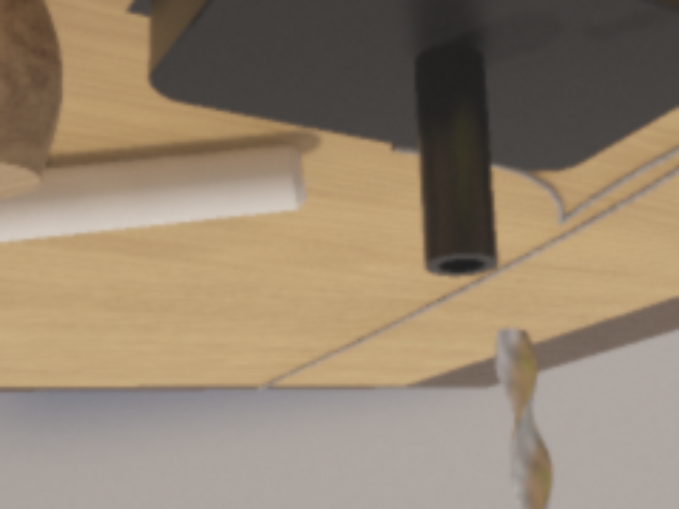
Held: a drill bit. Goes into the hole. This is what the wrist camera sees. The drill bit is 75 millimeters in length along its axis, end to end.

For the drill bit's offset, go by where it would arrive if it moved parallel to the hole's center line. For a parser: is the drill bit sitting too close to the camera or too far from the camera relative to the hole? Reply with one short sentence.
It is too far from the camera.
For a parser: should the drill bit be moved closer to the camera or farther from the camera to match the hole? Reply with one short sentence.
It should be moved closer to the camera.
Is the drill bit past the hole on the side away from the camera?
Yes
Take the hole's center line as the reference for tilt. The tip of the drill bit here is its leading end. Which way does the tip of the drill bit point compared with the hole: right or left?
Left
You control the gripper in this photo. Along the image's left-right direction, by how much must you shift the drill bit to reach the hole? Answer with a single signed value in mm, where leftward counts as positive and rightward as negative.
+7.2 mm
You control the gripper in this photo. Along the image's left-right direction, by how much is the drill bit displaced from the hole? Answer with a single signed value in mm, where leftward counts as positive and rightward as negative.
-7.2 mm
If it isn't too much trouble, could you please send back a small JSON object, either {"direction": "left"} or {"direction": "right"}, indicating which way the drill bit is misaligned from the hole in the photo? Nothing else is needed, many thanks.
{"direction": "right"}
